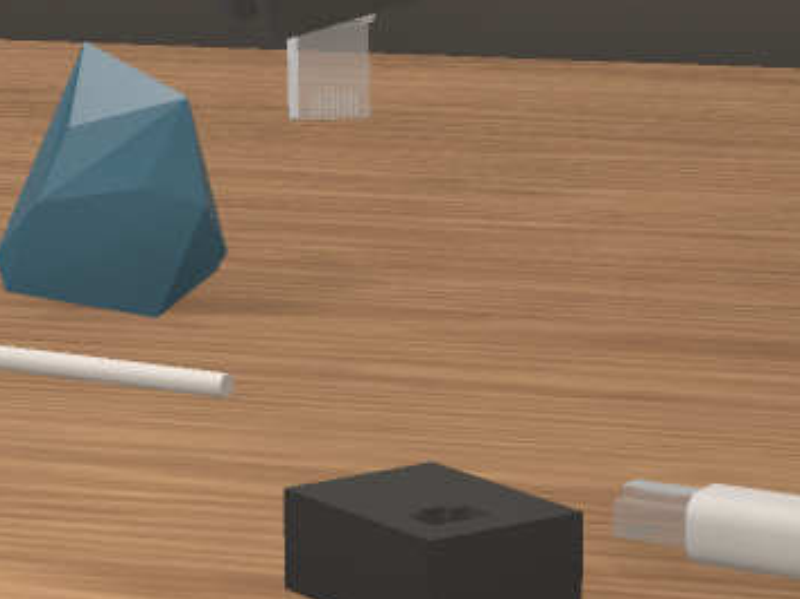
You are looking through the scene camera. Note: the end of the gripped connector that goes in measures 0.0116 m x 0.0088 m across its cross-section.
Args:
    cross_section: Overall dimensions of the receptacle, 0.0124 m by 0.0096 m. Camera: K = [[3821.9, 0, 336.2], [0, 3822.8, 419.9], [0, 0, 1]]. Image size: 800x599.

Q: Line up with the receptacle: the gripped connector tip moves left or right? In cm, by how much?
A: right, 1.9 cm

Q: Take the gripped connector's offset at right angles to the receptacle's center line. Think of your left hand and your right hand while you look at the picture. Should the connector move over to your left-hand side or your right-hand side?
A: It should move over to the right-hand side.

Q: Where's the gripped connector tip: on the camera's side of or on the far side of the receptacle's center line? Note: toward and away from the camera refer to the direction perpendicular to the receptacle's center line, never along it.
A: camera's side

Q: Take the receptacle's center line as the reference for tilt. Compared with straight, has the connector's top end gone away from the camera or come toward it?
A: Away

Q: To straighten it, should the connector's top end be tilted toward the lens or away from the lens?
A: Toward the lens, 11 degrees.

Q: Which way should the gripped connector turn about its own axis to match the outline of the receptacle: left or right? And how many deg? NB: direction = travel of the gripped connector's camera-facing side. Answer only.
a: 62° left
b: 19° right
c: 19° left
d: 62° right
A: b

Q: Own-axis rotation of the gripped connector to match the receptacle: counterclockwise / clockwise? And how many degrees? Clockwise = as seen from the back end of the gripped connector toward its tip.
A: counterclockwise, 19°

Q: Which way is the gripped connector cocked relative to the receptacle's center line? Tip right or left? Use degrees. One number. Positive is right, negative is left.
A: 1

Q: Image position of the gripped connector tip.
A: (329,118)

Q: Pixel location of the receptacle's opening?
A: (450,515)

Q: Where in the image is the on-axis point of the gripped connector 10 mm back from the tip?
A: (328,55)

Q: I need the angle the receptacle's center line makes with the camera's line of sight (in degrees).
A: 75°

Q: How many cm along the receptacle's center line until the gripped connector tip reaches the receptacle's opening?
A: 6.9 cm

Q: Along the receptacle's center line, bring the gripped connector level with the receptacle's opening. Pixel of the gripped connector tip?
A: (333,536)

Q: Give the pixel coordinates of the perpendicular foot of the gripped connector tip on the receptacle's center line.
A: (449,105)
